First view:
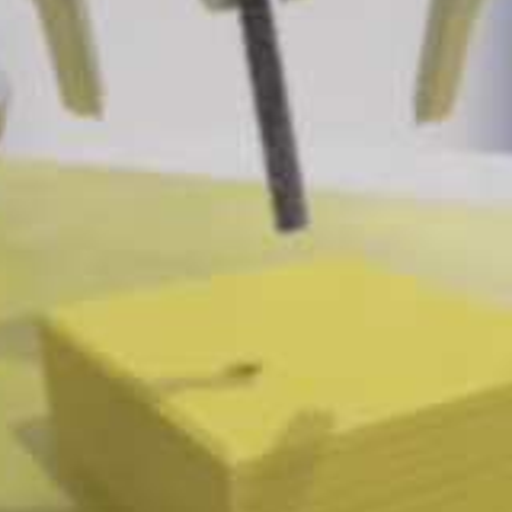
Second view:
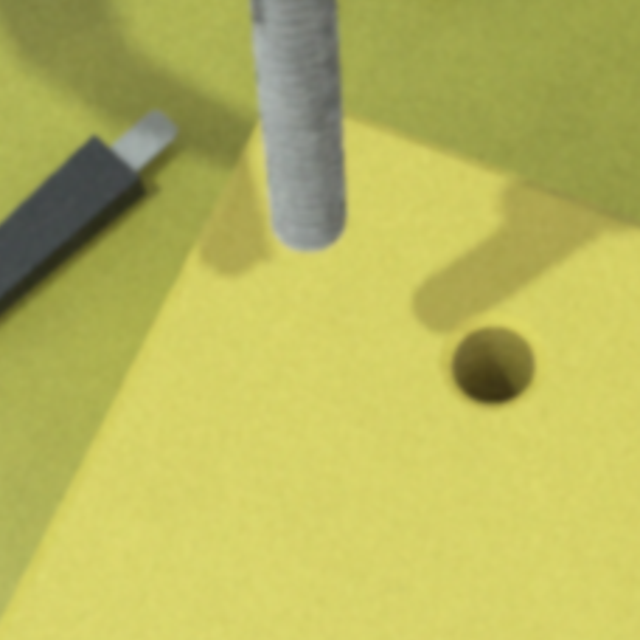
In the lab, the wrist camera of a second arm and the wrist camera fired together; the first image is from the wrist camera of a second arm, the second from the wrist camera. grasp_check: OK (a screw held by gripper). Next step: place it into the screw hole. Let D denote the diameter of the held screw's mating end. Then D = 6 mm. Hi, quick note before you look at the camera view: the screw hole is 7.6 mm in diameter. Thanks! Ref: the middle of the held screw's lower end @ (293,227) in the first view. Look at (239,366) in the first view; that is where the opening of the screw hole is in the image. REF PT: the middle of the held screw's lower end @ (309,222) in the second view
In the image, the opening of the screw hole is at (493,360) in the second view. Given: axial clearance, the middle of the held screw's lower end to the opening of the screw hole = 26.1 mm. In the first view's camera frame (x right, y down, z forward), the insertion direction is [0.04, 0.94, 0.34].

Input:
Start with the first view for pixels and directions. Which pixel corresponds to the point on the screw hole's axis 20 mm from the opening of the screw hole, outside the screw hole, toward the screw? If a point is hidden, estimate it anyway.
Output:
(232,254)
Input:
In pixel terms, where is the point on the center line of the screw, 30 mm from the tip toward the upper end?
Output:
(258,28)
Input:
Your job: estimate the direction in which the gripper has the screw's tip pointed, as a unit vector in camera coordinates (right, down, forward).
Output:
[0.17, 0.90, 0.41]
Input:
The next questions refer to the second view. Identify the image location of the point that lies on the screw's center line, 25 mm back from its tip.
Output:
(294,14)
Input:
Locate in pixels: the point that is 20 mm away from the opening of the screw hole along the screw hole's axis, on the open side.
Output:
(486,267)
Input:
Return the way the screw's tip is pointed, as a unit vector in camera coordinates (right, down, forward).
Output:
[0.03, 0.45, 0.90]
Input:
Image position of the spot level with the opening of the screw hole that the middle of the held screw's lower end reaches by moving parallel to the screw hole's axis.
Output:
(341,348)
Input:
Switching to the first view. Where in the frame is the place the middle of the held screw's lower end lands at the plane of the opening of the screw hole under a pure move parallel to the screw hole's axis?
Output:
(298,383)
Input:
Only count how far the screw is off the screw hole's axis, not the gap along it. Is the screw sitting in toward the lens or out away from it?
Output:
in
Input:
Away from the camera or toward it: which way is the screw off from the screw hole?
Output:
toward
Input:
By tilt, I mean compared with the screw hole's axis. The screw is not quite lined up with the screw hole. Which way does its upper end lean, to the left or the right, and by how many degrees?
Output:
To the left, 8°
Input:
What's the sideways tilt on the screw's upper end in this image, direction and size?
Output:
Left, 8°
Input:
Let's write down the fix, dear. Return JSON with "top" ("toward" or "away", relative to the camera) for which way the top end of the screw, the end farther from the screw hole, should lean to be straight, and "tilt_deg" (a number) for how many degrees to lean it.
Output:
{"top": "away", "tilt_deg": 4}
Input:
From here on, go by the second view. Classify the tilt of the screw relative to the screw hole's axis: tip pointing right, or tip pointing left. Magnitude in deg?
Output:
left, 5 degrees
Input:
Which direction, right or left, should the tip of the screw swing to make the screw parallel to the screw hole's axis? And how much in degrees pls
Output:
right, 5 degrees
